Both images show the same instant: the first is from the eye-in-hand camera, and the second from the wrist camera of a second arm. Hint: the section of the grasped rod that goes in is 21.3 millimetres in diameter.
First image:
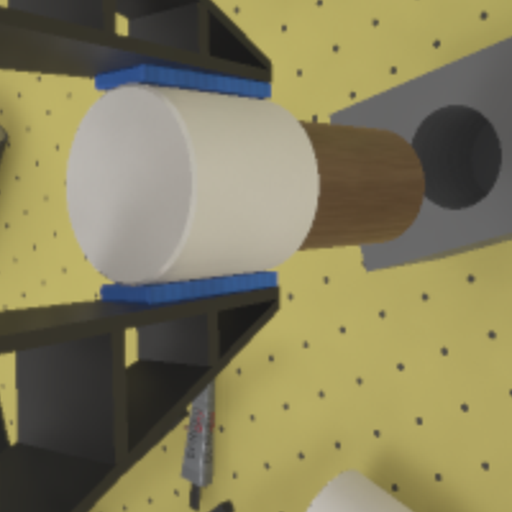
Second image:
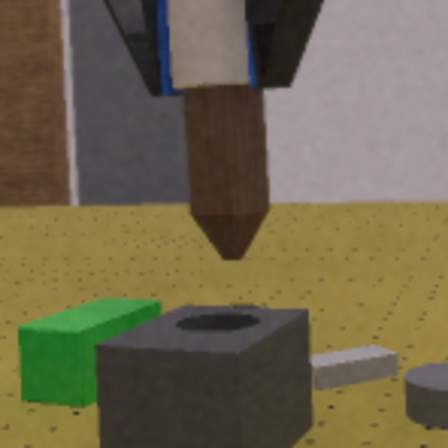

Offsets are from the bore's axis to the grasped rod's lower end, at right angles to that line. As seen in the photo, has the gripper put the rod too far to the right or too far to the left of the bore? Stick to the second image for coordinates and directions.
It has put it too far to the right.
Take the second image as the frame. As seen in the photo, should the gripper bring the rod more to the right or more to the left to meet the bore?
It should bring it more to the left.
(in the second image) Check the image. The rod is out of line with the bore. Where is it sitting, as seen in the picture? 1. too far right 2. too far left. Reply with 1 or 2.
1
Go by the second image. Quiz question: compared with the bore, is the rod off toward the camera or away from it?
Toward it
